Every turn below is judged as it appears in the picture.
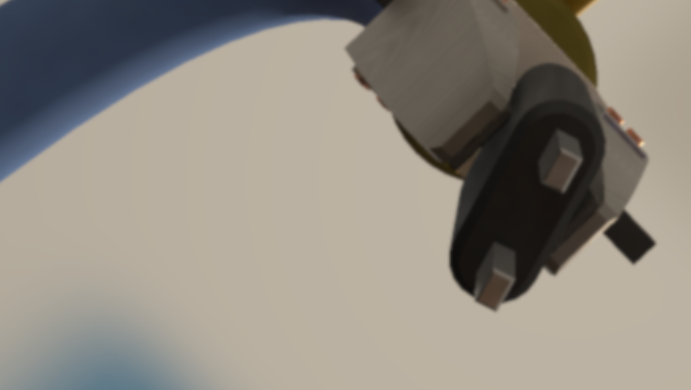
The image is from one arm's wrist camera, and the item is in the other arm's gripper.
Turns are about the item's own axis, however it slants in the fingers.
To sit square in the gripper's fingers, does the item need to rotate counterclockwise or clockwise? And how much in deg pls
18° clockwise
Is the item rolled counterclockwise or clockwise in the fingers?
counterclockwise
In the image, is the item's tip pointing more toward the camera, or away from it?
toward
